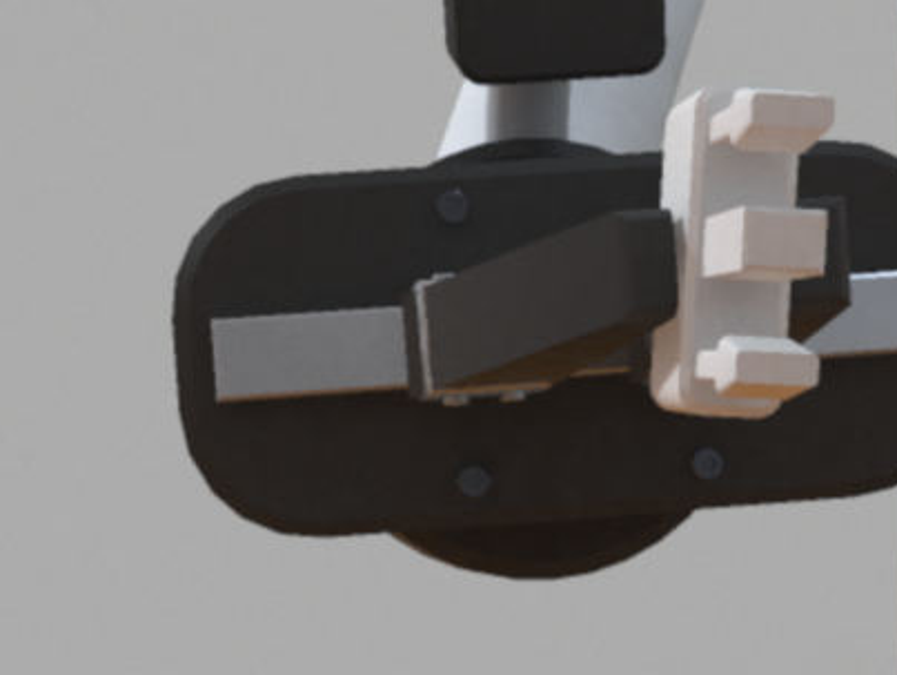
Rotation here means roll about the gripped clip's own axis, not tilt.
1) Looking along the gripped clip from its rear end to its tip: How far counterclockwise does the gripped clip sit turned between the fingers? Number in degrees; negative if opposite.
+7
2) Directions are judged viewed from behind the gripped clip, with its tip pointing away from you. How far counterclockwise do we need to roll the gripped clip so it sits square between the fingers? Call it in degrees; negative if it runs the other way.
-7
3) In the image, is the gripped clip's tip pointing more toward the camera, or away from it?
toward
